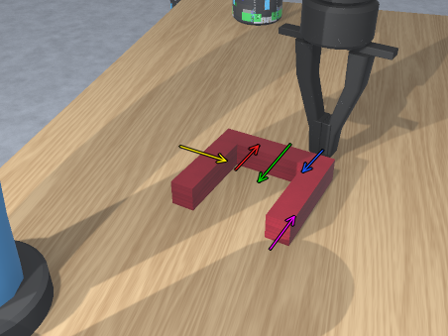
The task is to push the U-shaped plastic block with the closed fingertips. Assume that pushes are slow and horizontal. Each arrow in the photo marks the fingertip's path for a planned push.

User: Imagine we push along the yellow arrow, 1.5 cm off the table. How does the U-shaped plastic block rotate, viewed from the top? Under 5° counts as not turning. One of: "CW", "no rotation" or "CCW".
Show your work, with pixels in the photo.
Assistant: The push goes from (180, 146) to (225, 160).
In the photo, it goes mostly right.
The center of mass is at (260, 174).
The push's line passes through the center of mass.
Pushing right, through the center of mass, slides it with almost no turn.
Answer: no rotation
